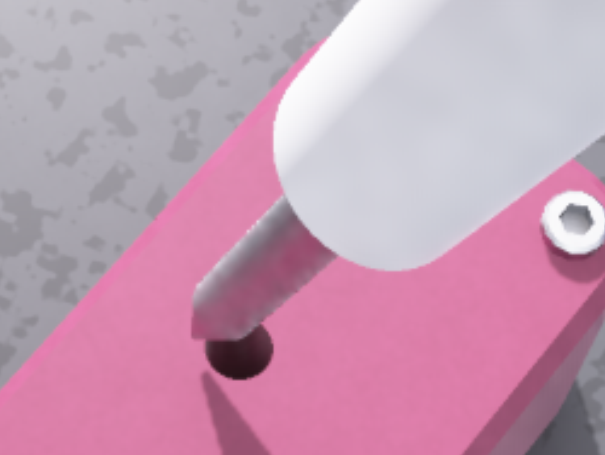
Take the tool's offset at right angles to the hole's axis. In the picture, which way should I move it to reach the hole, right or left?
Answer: right

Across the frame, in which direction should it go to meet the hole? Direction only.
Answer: right

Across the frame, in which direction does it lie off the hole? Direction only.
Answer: left

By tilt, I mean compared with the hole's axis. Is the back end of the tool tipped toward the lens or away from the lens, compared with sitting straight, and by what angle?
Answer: Toward the lens, 7.9°

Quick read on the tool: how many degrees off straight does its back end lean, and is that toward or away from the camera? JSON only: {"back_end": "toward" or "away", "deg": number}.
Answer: {"back_end": "toward", "deg": 7.9}

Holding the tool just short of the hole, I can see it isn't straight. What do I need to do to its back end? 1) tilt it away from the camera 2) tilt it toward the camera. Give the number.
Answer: 1

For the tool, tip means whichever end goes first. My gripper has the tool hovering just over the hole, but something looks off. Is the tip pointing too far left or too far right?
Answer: Too far left.

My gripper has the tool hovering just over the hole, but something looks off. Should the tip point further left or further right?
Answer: Further right.
